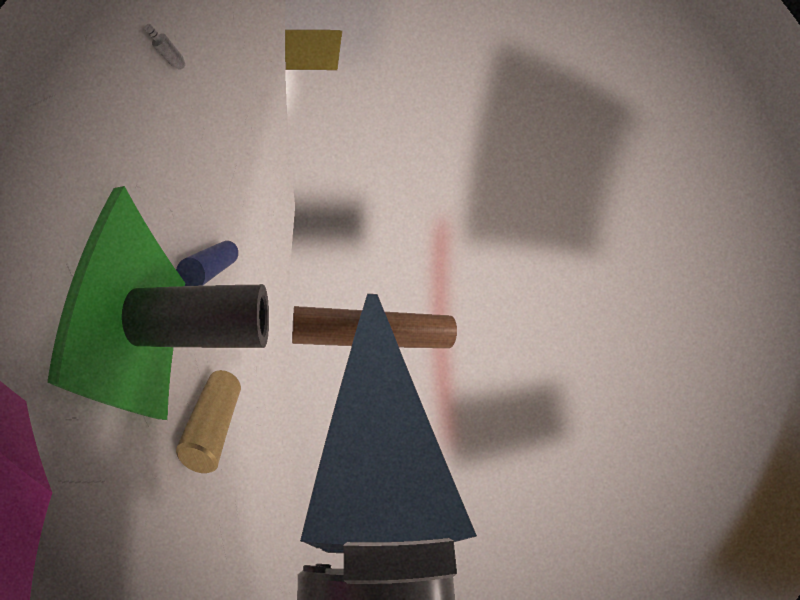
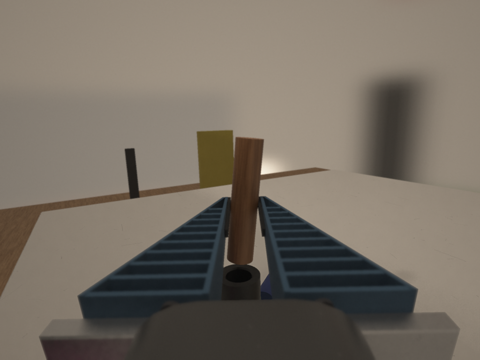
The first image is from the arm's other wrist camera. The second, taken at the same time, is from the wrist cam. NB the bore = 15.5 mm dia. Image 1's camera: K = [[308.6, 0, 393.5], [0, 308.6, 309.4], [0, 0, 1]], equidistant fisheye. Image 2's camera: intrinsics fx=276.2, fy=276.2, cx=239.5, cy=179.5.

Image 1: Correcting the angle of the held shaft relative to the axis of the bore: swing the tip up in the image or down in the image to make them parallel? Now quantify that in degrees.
Down, 4 degrees
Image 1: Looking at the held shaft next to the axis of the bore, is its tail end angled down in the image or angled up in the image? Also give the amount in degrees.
Down, 4 degrees
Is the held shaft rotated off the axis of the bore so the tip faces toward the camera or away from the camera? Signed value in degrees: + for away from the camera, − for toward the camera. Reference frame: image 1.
-4
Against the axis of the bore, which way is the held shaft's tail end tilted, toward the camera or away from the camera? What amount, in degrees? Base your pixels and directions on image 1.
Away, 4 degrees
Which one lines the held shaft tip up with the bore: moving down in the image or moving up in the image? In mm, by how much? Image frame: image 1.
Up, 3.6 mm
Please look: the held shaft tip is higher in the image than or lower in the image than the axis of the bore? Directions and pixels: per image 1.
Lower
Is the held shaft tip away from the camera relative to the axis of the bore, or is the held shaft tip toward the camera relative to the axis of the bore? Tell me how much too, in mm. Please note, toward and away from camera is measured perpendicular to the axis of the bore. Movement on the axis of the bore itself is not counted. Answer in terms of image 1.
Toward, 2.0 mm
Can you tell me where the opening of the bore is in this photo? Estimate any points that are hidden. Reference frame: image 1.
x=263, y=316
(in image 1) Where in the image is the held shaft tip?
x=293, y=324
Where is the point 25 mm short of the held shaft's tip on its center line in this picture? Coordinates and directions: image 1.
x=354, y=327
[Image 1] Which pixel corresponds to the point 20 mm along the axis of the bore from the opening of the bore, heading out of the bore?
x=312, y=315
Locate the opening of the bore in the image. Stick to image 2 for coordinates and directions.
x=238, y=274
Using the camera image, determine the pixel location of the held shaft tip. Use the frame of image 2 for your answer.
x=239, y=258
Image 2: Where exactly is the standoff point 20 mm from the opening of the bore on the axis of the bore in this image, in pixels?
x=237, y=242
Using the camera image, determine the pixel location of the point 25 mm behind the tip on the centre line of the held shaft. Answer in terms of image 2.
x=243, y=216
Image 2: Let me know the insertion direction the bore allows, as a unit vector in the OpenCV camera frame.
[0.03, 0.98, 0.20]
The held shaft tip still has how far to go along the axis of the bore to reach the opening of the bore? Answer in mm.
12.4 mm
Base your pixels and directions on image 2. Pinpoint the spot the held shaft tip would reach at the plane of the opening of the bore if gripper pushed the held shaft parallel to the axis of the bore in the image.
x=240, y=278
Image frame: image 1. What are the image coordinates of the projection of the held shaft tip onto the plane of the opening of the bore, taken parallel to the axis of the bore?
x=262, y=325
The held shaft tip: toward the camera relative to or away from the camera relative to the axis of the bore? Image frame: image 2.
Toward
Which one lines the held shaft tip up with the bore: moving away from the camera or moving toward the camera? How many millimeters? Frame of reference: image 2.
Away, 4.0 mm
